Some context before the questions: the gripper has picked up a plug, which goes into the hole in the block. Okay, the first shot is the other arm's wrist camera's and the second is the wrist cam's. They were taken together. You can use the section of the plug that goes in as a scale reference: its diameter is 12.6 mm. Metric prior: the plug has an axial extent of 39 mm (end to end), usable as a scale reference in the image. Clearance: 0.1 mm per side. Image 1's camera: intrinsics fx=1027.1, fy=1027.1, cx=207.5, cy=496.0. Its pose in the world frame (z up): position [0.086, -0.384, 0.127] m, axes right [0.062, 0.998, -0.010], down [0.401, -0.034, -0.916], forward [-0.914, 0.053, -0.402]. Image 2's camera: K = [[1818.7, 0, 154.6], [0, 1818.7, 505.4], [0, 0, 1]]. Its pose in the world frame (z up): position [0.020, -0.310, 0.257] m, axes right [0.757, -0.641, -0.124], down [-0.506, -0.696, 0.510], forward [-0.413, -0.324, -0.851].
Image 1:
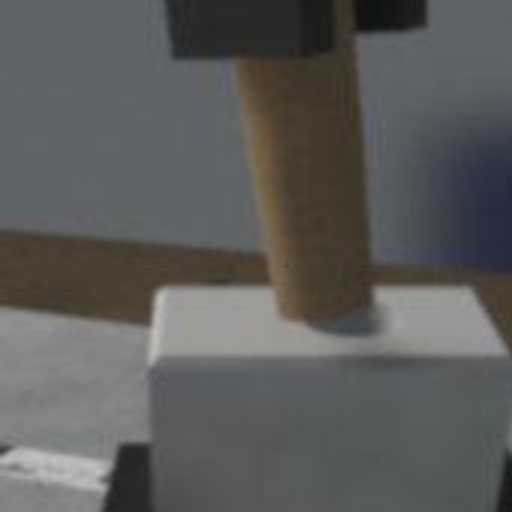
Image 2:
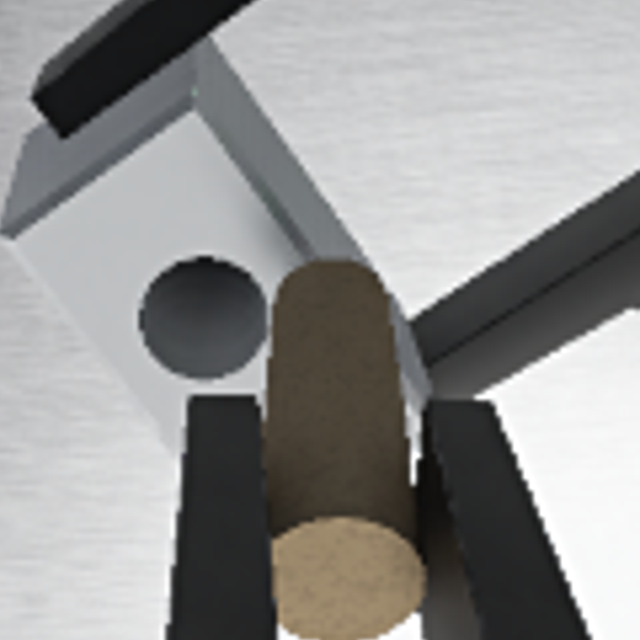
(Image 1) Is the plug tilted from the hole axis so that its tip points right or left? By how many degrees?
right, 11.0 deg

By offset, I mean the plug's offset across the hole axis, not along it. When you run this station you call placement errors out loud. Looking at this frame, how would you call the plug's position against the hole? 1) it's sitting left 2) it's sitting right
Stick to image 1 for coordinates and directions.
1

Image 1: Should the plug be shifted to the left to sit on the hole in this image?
No

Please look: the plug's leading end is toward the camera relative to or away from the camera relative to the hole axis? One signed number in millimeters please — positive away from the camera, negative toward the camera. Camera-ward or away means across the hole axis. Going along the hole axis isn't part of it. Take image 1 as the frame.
-11.9

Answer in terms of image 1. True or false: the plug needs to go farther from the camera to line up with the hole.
True

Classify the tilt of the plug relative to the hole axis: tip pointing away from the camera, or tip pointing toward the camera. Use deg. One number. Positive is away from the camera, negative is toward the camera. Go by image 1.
-9.5

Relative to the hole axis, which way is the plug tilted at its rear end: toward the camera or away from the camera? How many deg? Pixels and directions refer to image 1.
away, 9.5 deg
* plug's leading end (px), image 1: (326, 309)
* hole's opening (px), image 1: (349, 317)
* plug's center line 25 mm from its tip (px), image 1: (296, 75)
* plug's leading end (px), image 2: (331, 307)
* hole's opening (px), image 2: (204, 319)
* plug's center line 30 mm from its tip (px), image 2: (337, 510)
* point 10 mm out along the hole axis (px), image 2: (206, 355)
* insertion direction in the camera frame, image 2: [0.01, -0.43, 0.90]
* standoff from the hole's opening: 5.7 mm
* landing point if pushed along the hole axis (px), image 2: (326, 288)
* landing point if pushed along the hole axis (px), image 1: (323, 355)
